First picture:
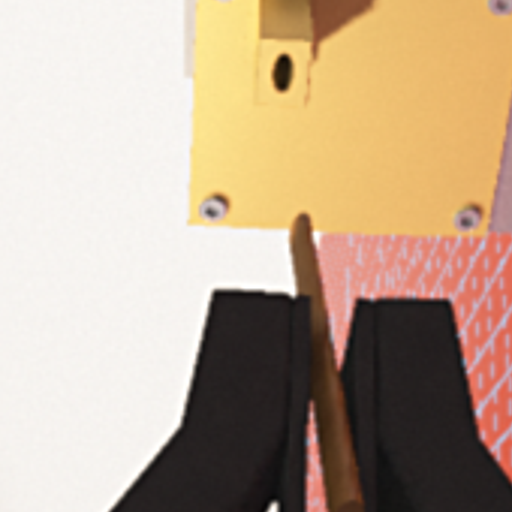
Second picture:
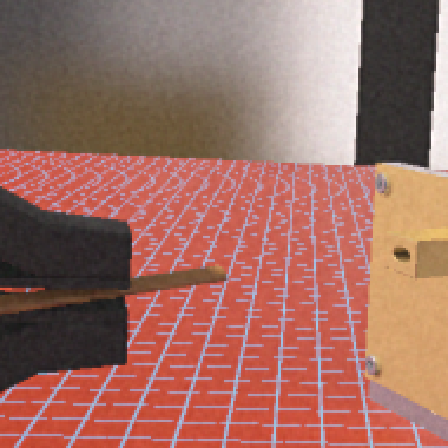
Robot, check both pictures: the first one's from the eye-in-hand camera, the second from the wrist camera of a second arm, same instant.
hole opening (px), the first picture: (283, 73)
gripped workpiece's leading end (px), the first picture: (299, 232)
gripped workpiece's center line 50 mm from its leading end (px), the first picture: (341, 493)
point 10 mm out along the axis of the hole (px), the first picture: (284, 97)
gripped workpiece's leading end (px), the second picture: (221, 273)
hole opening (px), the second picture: (401, 254)
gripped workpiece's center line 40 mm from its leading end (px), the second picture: (51, 297)
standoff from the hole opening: 50.5 mm
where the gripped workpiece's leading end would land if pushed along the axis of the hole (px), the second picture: (398, 259)
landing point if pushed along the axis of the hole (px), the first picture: (291, 80)
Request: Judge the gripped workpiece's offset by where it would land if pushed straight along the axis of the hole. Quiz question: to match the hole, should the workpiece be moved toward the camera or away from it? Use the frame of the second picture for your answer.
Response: Toward it
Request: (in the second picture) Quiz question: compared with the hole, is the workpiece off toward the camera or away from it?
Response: Away from it
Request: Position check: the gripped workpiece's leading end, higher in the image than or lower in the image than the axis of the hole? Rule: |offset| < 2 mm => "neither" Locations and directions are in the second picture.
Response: neither
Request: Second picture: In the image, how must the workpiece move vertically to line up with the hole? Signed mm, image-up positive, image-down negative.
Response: +1.2 mm
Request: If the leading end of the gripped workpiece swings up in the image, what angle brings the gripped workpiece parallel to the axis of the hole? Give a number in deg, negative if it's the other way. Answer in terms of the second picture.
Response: -3.4
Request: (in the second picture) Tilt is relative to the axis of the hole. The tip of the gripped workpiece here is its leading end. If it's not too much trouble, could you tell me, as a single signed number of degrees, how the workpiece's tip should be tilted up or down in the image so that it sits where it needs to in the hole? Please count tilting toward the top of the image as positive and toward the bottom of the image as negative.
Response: -3.4°
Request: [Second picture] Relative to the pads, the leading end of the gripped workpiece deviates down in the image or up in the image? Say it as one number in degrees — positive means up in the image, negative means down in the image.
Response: 5.0
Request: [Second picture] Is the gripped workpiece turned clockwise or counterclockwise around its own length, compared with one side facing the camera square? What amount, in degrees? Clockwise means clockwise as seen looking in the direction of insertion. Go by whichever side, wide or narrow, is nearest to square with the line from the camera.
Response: Unclear from this view: probably between 42.0° clockwise and 7.0° clockwise. I'd look again from closer, or from another side.
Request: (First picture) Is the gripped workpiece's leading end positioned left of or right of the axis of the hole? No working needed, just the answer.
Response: right
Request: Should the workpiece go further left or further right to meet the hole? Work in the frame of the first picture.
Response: left
